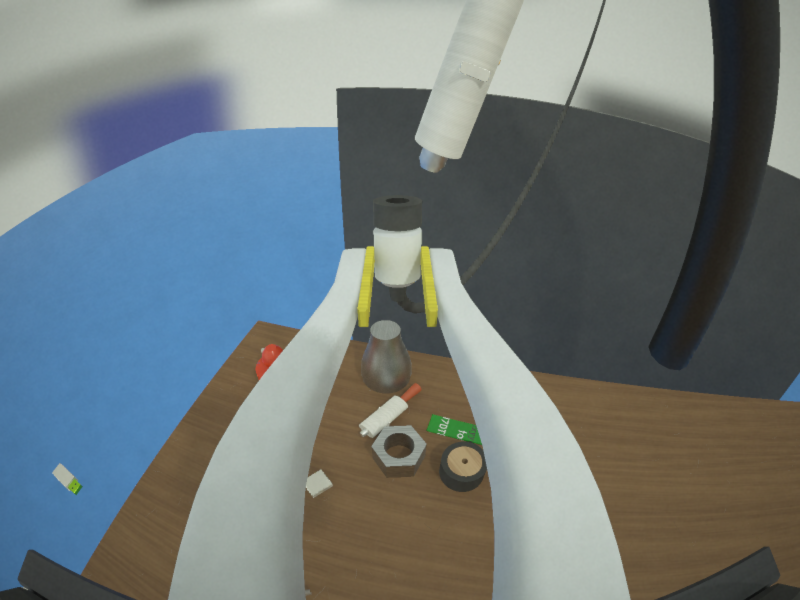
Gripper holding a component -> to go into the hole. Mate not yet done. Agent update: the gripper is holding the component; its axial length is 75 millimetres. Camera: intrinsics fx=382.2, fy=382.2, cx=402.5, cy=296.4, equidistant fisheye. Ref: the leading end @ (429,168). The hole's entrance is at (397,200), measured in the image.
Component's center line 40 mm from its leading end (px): (492,5)
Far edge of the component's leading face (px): (429,166)
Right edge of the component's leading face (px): (438,171)
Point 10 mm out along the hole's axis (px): (397,164)
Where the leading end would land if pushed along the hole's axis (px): (428,214)

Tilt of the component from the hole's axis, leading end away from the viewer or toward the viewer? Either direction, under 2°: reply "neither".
Away

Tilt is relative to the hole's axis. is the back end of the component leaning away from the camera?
no

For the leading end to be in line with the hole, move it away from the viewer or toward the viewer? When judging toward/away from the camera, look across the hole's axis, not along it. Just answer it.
Away

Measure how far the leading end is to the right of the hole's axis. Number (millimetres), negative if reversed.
7.8

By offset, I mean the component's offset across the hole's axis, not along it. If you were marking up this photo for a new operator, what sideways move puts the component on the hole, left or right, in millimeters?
Left, 7.8 mm

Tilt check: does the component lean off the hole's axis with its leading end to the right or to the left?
Left
